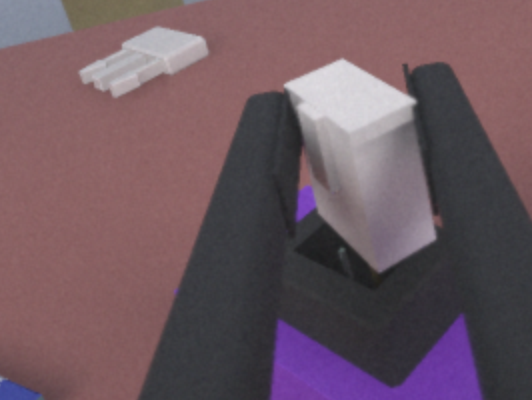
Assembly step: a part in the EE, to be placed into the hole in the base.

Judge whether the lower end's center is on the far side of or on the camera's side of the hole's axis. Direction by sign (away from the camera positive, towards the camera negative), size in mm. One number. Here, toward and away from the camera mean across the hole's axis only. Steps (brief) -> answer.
Lower end at (374, 226), hole at (354, 247)
Gap along the axis ≈ 5.0 mm
Pushed straight in, it lands at (383, 258)
Its miss has a component of 19.6 px towards the camera
Scale that way ≈ 4.91 px/mm
Offset = 19.6 / 4.91 = 4.0 mm
Final answer: -4.0

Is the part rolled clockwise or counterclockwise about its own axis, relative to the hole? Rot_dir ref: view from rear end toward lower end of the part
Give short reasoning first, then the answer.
Across its lower end, its midline runs from (346, 242) to (401, 211)
Matched to the hole, that would run from (352, 246) to (395, 208)
So it's rolled about 16° clockwise
Final answer: Clockwise

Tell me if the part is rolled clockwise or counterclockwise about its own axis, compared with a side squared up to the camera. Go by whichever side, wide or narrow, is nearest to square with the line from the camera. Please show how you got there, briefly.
Across its lower end, its midline runs from (346, 242) to (401, 211)
Square to the camera, that would run from (342, 233) to (406, 219)
So it's rolled about 25° counterclockwise
Final answer: Counterclockwise

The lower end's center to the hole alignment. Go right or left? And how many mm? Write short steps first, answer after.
Lower end at (374, 226), hole at (354, 247)
Gap along the axis ≈ 5.0 mm
Pushed straight in, it lands at (383, 258)
Its miss has a component of 25.4 px right
Scale that way ≈ 7.52 px/mm
Offset = 25.4 / 7.52 = 3.4 mm
Final answer: Left, 3.4 mm

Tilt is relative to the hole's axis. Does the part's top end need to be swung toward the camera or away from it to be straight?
The top end needs to be swung away from the camera.

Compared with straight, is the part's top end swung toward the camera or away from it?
The top end is swung toward the camera.

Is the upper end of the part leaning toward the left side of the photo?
No

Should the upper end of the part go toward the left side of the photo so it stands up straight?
Yes

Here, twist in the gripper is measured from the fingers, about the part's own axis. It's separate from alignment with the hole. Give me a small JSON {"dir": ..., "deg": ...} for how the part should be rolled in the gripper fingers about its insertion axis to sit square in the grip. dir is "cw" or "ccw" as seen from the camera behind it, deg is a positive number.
{"dir": "cw", "deg": 30}

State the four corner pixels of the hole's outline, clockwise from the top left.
(292, 250), (337, 211), (419, 244), (374, 291)

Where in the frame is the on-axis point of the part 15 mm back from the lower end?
(352, 125)

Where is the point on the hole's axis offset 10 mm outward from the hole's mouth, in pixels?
(334, 184)
